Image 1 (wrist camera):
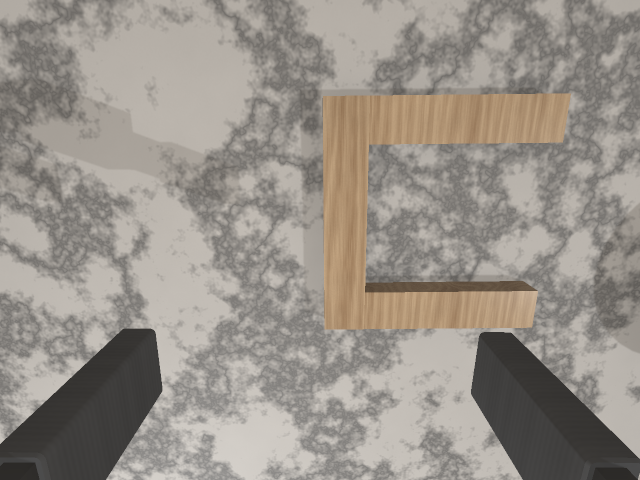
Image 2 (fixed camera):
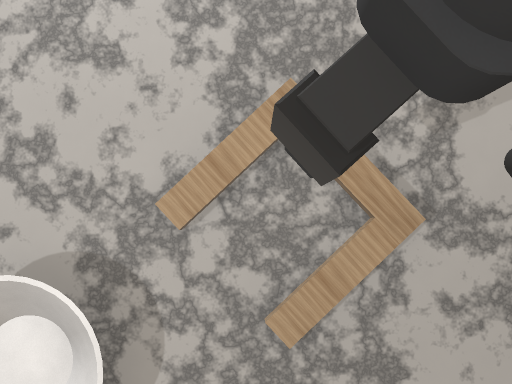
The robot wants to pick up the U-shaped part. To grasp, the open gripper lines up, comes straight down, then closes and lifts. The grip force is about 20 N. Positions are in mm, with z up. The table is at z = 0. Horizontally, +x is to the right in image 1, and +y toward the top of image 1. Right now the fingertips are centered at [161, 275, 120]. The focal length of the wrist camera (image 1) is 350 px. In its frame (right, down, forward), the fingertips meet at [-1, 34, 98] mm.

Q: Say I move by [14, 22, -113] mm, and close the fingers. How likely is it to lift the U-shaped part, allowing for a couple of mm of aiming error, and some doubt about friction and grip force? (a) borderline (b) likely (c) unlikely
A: b

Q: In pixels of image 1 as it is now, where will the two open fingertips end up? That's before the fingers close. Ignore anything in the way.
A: [267, 210] and [419, 212]

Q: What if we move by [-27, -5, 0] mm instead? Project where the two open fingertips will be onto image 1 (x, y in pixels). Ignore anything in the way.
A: [66, 377] and [376, 380]

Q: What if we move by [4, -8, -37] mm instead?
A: [215, 320] and [442, 323]

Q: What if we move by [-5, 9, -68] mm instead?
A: [210, 255] and [402, 257]

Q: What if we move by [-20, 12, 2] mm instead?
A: [74, 325] and [406, 328]

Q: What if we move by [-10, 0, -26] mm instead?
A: [163, 316] and [414, 319]

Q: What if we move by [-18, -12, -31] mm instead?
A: [151, 339] and [386, 341]

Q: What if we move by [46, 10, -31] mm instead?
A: [323, 286] and [569, 288]
